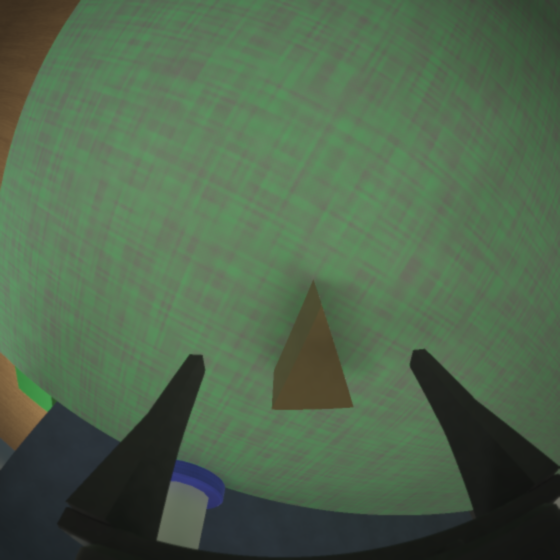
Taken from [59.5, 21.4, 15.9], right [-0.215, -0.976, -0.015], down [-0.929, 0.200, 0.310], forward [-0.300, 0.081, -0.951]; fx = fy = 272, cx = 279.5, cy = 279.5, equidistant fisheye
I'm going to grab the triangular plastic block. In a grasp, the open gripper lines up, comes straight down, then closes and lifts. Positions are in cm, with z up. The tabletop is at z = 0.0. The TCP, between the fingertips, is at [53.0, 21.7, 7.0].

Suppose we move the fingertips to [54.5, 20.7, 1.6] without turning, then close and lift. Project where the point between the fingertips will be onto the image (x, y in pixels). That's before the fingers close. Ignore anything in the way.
[314, 281]

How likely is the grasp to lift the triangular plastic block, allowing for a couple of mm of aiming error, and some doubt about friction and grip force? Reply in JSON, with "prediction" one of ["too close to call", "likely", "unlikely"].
{"prediction": "likely"}

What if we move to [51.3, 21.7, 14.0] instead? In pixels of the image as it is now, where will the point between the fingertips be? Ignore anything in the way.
[338, 557]

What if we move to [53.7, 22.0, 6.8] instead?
[300, 347]

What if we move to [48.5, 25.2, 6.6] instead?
[255, 436]

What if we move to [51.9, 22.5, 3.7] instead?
[293, 347]

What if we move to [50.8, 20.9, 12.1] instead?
[359, 501]

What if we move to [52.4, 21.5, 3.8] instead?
[311, 336]

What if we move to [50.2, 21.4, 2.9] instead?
[317, 359]

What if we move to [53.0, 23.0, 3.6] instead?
[280, 330]
